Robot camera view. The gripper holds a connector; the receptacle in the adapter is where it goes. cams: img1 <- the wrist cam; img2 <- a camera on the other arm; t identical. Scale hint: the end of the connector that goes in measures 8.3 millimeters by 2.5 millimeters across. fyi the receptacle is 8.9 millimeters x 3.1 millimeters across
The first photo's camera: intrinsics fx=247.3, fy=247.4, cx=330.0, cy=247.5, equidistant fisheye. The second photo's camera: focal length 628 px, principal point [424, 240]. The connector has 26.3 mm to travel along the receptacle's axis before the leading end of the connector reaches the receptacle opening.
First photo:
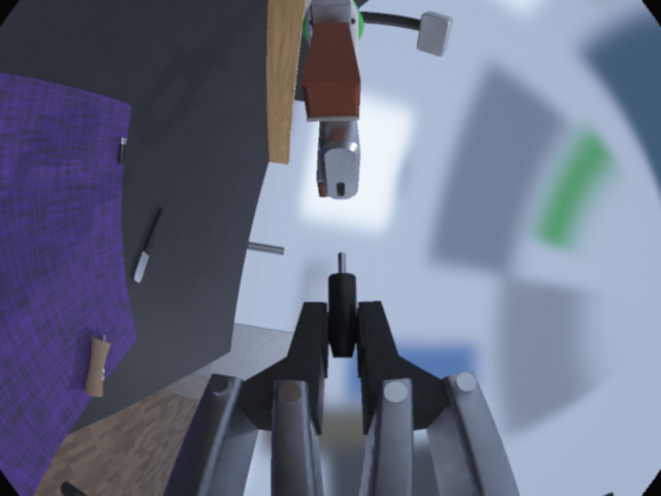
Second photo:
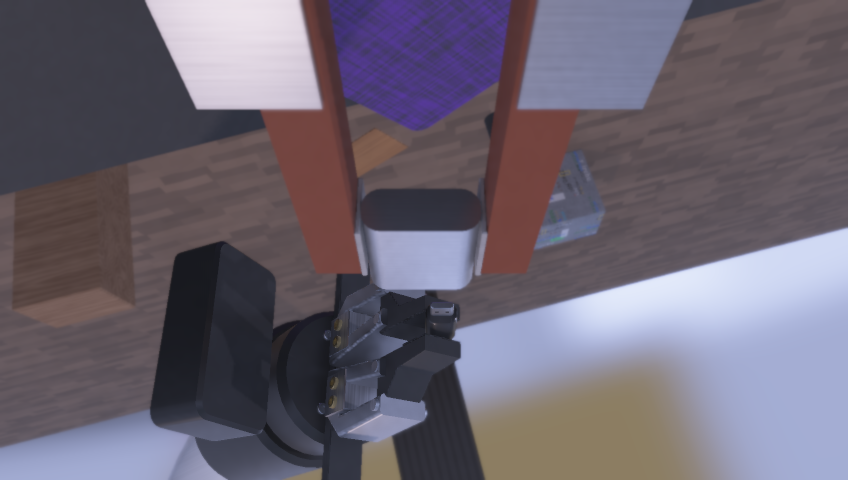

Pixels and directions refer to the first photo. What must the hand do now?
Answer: It's lined up and straight, so push it straight in.
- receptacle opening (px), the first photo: [340, 189]
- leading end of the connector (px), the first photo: [341, 256]
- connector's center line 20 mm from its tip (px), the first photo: [342, 319]
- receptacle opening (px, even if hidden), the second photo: [444, 271]
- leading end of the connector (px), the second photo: [442, 305]
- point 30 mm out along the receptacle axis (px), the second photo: [442, 309]
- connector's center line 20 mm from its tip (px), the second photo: [440, 326]
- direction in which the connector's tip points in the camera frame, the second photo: [0.00, -0.48, -0.88]
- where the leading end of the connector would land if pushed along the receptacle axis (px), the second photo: [444, 271]
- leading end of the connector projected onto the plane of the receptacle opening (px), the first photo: [340, 189]
